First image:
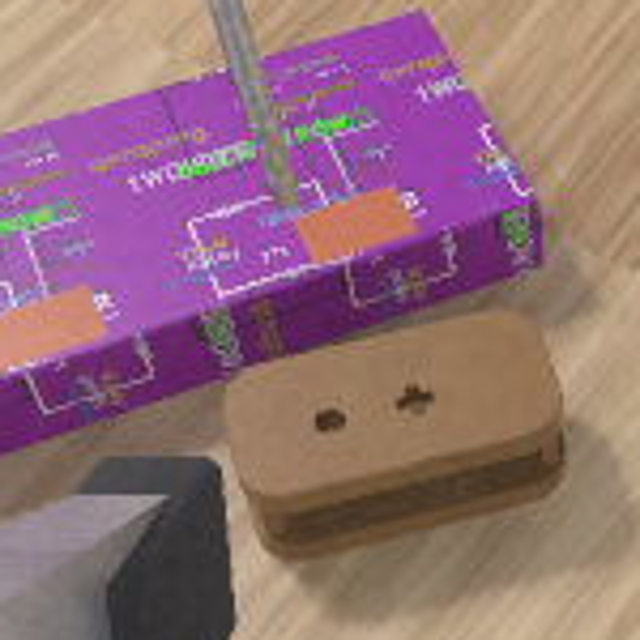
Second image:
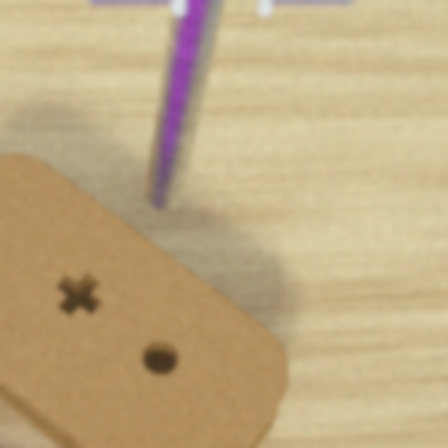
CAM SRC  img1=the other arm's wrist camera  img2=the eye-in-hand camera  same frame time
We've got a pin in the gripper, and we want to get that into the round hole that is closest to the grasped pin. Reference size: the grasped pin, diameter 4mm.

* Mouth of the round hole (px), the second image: [160, 357]
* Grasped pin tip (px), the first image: [286, 198]
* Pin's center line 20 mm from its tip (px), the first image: [253, 94]
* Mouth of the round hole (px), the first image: [330, 421]
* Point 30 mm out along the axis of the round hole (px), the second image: [162, 287]

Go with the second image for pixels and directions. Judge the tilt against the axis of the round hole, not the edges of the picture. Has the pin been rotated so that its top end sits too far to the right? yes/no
yes
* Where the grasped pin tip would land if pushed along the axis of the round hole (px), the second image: [160, 340]
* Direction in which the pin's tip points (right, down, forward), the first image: [0.03, 0.55, 0.83]
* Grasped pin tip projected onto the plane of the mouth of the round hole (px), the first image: [341, 427]
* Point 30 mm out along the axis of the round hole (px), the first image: [300, 301]

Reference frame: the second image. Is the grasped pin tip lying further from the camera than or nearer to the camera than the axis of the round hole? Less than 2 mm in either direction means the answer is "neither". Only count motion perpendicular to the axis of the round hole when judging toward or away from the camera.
Further

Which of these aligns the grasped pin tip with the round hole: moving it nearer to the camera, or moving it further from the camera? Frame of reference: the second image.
Nearer
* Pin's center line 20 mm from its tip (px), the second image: [179, 108]
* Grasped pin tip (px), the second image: [164, 192]

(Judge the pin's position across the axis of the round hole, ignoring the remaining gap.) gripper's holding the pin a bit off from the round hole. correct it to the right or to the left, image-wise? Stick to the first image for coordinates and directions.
to the left

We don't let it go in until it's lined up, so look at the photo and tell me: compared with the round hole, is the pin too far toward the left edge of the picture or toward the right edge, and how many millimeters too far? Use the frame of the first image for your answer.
Toward the right edge, 1.5 mm
